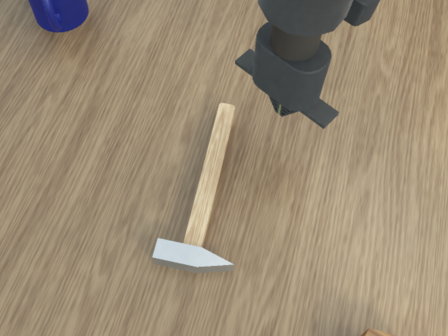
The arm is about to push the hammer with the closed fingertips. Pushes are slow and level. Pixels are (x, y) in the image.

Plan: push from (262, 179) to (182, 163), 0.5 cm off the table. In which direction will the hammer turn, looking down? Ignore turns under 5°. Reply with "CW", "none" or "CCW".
CCW
